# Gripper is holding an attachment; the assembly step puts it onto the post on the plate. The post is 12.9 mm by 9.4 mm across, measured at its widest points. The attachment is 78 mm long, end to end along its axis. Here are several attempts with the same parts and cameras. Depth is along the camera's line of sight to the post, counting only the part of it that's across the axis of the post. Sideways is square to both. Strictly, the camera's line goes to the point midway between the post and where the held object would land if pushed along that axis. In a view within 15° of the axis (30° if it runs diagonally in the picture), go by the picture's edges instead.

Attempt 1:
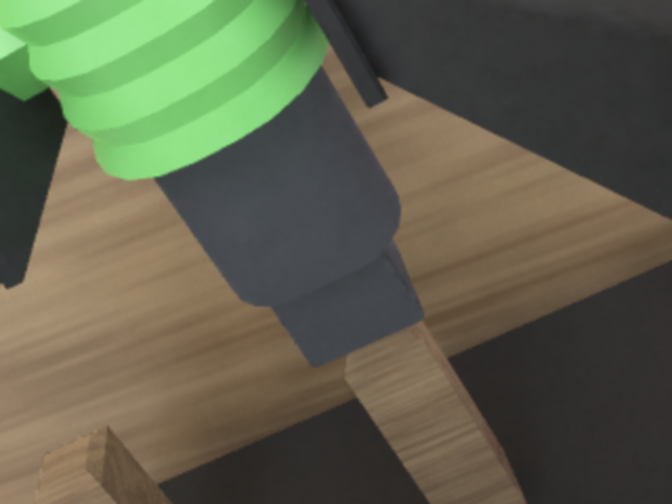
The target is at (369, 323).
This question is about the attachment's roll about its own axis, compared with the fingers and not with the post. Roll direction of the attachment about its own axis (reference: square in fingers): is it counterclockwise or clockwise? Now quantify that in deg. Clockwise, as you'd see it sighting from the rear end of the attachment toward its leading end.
0°

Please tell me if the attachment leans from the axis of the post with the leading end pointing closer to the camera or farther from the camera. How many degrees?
0°

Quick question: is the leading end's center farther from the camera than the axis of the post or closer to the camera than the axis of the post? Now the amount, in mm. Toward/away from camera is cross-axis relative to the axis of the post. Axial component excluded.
0.0 mm

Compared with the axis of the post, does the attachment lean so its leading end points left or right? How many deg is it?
0°
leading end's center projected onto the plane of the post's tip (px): (369, 323)

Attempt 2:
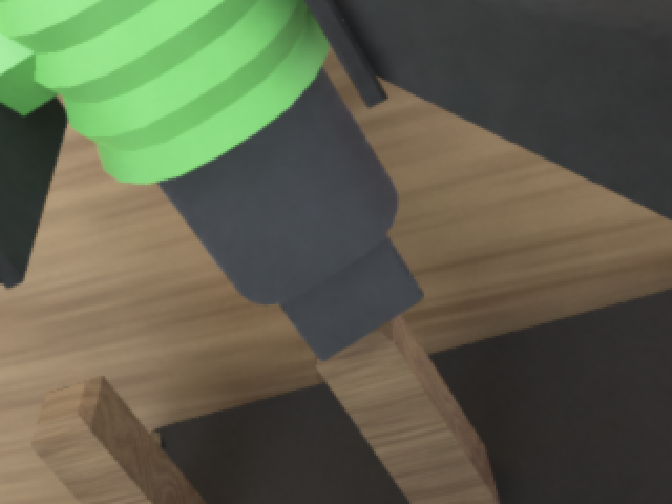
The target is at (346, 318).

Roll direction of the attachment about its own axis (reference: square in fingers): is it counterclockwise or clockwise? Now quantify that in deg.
8° counterclockwise

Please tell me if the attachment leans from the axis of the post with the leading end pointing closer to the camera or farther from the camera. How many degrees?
2° farther

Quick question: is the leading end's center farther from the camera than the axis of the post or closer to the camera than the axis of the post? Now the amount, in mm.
1.3 mm closer
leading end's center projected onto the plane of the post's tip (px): (366, 311)

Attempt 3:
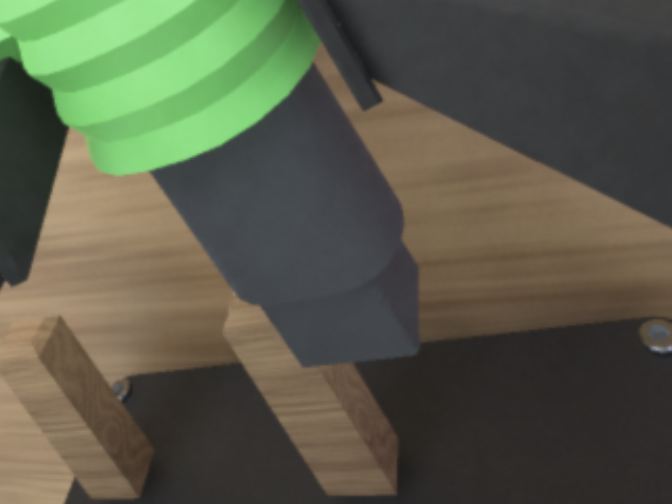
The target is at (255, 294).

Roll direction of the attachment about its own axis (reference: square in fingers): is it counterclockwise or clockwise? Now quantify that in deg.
19° clockwise

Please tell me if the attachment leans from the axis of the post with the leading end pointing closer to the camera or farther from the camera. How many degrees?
0°

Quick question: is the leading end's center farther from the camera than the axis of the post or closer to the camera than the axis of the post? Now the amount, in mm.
17.9 mm closer

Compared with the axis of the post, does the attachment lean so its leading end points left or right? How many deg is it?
2° right
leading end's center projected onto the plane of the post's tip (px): (364, 320)

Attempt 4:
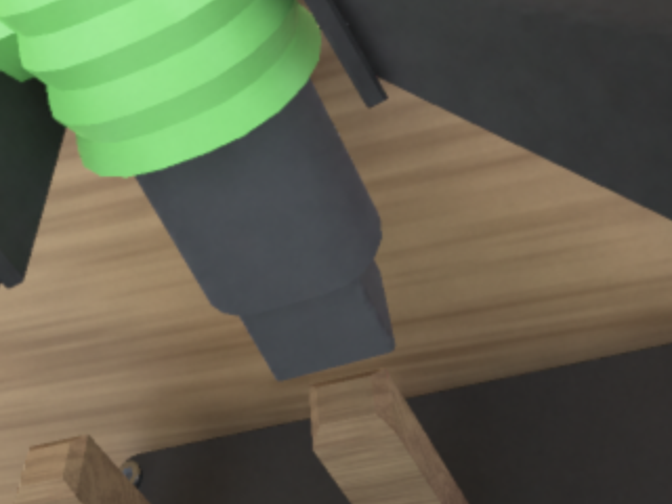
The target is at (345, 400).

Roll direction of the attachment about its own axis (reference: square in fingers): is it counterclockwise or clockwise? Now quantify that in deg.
7° clockwise

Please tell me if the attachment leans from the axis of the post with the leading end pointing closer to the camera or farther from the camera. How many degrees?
6° closer

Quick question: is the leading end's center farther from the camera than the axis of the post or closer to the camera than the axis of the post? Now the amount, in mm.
1.1 mm farther
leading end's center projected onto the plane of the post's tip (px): (363, 375)
